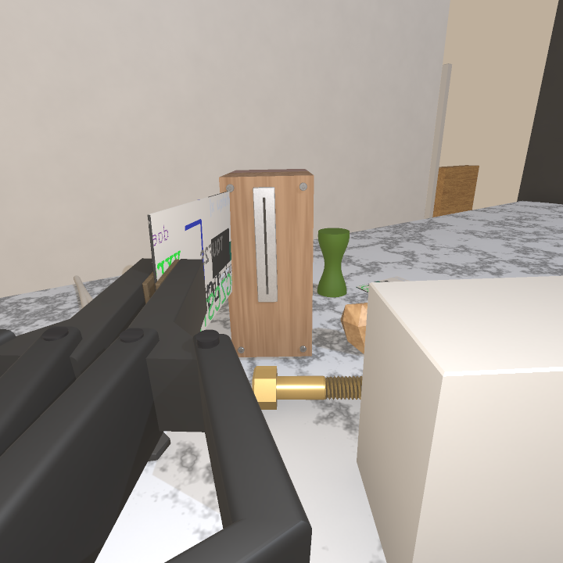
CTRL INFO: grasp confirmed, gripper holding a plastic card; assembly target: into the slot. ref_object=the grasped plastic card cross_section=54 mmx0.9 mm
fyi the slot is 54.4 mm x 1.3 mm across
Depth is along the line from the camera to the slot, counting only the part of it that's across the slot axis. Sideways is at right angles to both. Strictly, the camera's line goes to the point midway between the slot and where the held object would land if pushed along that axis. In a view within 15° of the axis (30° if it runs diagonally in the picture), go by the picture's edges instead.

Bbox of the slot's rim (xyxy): [262, 199, 268, 292]
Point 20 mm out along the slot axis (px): (264, 258)
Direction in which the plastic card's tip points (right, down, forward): [0.12, -0.32, 0.94]
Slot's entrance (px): (265, 248)
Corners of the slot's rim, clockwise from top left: (262, 199), (265, 199), (268, 292), (266, 292)
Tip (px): (230, 243)
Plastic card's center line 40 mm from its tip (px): (206, 263)
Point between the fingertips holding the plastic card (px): (175, 285)
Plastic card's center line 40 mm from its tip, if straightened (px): (217, 266)
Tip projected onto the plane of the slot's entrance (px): (231, 241)

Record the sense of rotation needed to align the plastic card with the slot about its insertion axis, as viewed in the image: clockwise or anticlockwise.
anticlockwise

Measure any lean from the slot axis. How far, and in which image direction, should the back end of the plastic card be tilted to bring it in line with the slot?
7° to the right
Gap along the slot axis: 4.6 mm
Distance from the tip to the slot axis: 19.0 mm
